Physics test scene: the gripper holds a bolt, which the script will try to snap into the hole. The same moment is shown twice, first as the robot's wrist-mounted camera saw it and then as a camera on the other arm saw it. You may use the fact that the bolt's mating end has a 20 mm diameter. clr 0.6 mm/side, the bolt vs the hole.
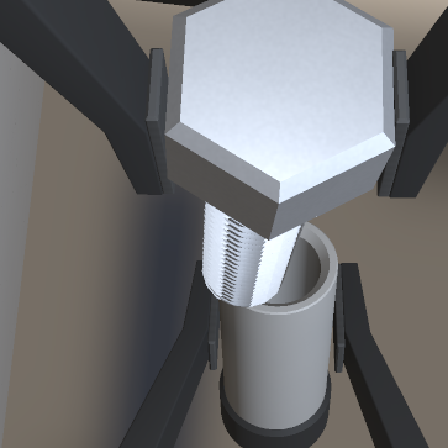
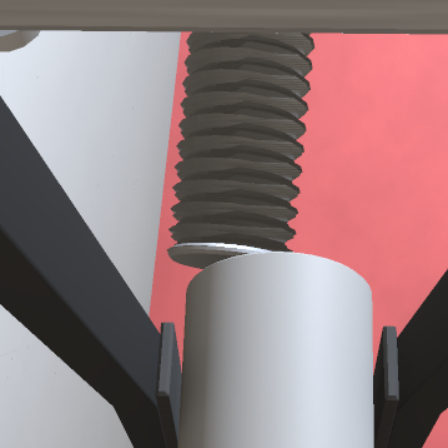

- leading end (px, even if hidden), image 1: [244, 267]
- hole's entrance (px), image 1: [277, 261]
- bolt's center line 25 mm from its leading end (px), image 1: [250, 237]
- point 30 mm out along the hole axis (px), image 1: [278, 182]
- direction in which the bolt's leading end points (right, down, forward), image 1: [-0.04, 0.34, 0.94]
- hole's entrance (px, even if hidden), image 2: [278, 296]
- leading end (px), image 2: [229, 264]
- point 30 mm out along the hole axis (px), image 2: [282, 133]
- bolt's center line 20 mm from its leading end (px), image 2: [242, 134]
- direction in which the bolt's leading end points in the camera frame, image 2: [-0.10, 1.00, 0.02]
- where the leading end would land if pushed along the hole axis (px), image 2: [228, 283]
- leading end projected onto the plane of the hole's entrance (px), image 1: [244, 275]

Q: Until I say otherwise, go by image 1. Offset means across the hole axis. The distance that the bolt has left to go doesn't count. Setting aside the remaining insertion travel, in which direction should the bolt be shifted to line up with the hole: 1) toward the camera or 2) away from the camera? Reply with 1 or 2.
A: 2

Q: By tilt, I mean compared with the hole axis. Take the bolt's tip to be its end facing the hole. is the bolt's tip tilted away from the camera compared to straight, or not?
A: yes

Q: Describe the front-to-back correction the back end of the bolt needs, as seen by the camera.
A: Leaning away from the camera

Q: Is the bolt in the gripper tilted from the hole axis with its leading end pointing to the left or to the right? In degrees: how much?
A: 3.9° left

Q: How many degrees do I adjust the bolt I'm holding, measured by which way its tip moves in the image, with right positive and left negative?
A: 3.9°
